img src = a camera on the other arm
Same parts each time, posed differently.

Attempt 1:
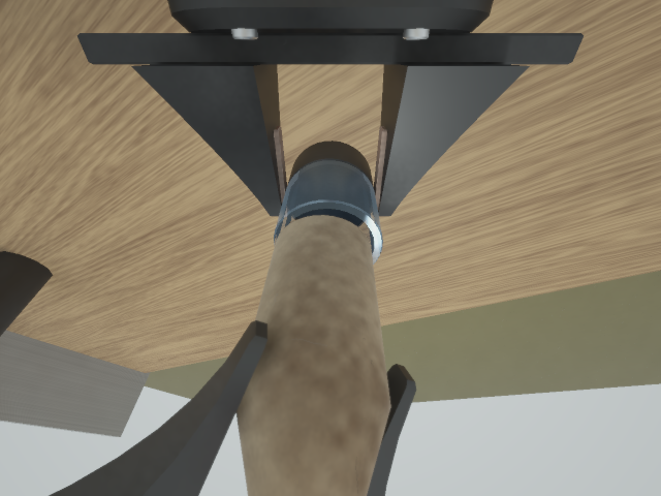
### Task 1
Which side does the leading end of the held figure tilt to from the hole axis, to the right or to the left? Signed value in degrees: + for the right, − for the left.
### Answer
0
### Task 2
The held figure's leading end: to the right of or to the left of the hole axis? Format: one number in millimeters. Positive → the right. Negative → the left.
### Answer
-1.2
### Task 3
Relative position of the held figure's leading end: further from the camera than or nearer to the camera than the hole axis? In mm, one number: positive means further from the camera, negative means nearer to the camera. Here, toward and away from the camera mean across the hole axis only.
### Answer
-1.7
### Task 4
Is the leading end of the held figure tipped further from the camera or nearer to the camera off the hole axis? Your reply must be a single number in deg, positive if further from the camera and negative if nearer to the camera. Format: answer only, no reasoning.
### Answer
0

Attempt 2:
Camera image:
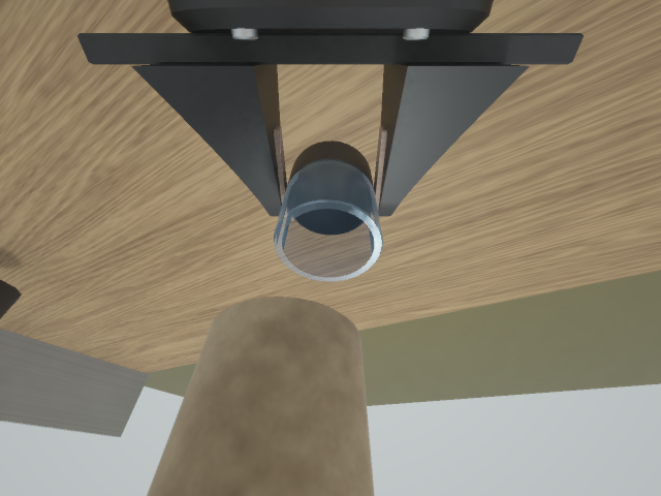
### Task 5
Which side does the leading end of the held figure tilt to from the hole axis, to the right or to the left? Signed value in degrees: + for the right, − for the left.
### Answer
-1
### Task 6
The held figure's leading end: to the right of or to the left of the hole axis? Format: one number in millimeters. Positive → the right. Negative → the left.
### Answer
-6.6
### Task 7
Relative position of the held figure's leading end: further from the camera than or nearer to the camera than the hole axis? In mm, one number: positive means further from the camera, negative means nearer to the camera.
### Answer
-7.1
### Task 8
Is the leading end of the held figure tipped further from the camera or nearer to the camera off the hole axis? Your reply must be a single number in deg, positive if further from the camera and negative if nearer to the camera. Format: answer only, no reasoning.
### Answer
1

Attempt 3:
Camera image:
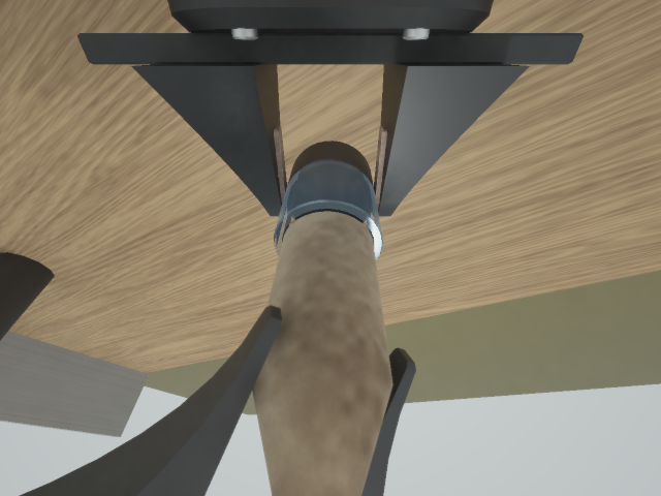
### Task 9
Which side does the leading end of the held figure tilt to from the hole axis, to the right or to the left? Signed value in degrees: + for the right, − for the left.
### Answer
0
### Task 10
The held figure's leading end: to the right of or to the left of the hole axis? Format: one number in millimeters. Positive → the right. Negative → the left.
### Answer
0.0
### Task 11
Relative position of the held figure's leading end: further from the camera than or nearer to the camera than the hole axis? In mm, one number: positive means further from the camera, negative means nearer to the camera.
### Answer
0.0
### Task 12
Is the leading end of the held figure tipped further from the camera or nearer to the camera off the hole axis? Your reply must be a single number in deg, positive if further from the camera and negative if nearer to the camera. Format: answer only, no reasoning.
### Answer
0

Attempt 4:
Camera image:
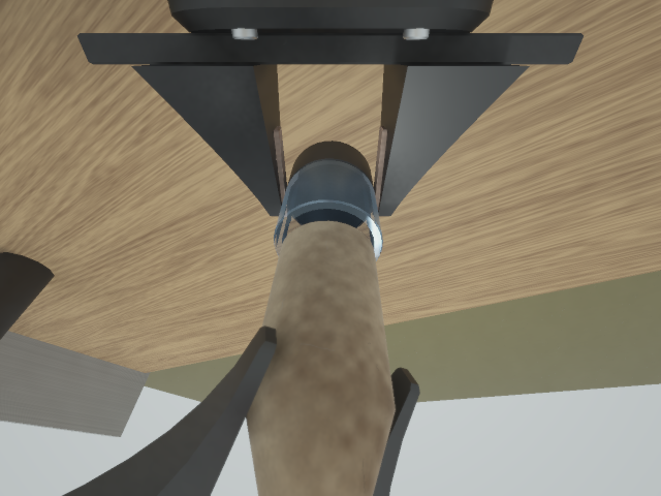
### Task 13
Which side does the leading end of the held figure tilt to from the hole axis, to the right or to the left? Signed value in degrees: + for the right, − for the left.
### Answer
0
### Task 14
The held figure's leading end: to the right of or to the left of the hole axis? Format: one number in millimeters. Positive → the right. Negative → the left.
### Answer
0.0
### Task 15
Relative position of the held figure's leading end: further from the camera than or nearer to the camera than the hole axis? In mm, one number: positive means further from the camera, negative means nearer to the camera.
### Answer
0.0
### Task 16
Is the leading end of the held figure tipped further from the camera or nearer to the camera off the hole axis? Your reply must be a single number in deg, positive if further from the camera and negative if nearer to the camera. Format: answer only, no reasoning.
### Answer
0

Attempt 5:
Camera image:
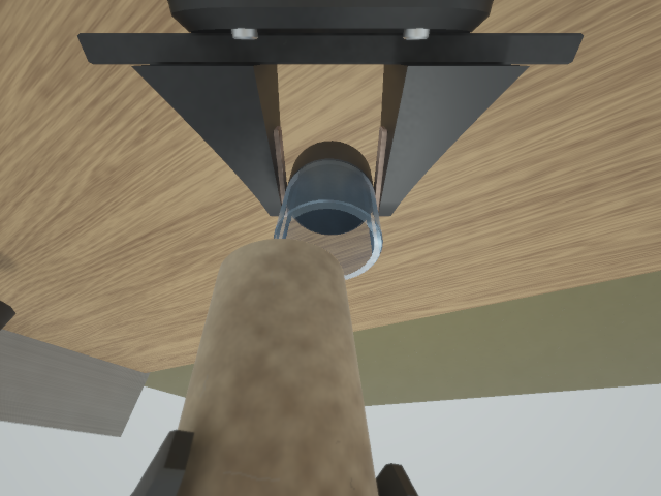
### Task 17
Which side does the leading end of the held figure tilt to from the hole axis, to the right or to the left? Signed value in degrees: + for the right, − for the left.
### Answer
-7
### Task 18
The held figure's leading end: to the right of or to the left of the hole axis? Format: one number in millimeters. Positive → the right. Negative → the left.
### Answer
-9.4
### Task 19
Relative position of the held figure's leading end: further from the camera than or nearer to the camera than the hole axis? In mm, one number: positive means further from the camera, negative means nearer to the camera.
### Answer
-6.9
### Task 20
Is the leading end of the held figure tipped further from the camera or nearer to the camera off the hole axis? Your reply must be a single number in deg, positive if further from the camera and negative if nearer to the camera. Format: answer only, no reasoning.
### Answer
-2

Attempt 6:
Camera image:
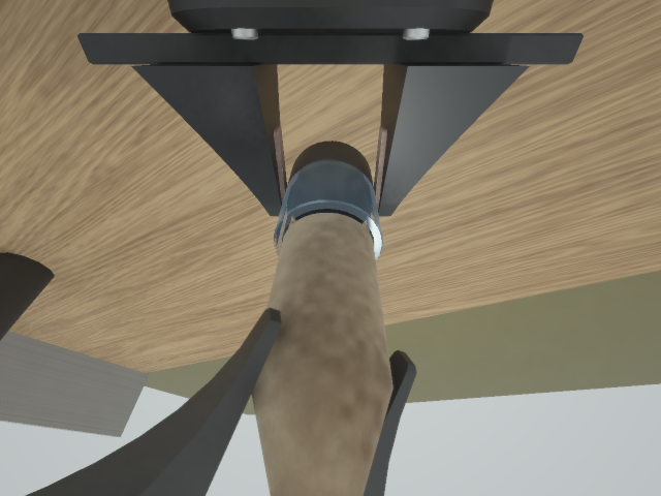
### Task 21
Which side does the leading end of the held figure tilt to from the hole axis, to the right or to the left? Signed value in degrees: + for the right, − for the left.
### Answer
0
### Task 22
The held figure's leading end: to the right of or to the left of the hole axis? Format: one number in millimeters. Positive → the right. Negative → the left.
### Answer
0.0
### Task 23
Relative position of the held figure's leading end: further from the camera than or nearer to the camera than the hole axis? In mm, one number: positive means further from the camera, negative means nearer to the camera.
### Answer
0.0
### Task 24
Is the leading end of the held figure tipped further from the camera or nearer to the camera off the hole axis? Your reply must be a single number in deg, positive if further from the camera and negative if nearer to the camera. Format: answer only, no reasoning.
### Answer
0

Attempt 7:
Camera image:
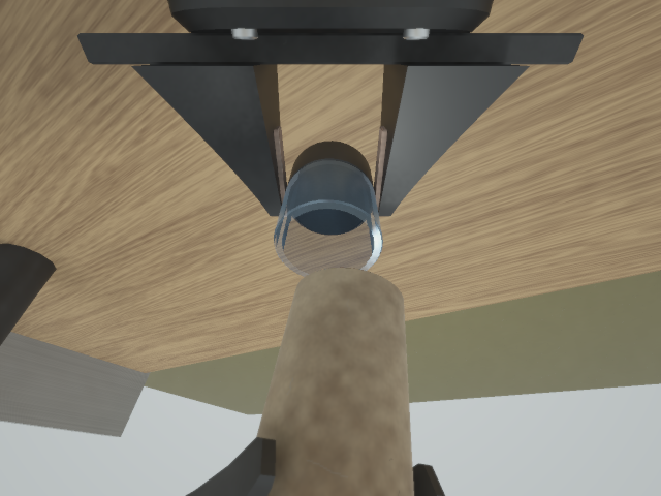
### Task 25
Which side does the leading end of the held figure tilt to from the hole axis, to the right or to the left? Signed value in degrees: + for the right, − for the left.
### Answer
6
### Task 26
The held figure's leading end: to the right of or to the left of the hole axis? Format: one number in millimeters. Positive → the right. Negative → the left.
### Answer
5.3
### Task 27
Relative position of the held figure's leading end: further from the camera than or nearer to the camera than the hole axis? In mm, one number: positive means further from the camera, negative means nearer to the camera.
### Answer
0.9
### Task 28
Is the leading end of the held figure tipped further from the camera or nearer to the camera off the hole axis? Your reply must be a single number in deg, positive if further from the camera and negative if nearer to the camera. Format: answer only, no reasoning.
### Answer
-5

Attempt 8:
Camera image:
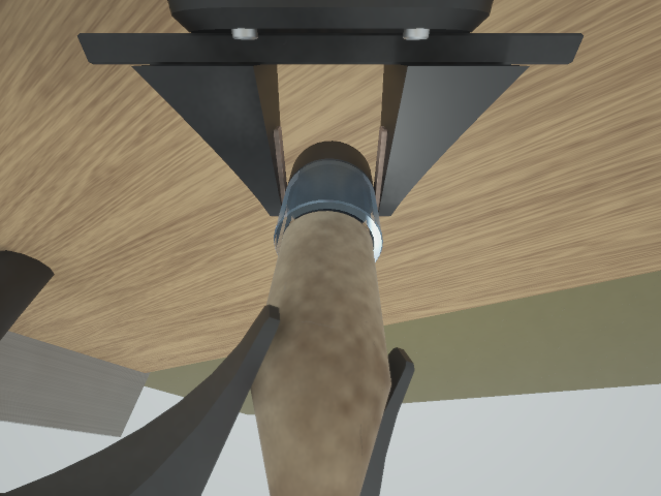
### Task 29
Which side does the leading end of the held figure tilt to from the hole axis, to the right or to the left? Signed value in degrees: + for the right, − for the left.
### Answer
0
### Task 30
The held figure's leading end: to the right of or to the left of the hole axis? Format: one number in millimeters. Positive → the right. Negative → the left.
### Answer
-0.2
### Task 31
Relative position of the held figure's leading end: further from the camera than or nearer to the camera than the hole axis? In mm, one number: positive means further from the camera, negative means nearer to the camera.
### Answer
-0.1
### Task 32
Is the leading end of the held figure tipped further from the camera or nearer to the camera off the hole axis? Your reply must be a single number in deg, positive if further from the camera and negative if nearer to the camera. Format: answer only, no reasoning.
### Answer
0
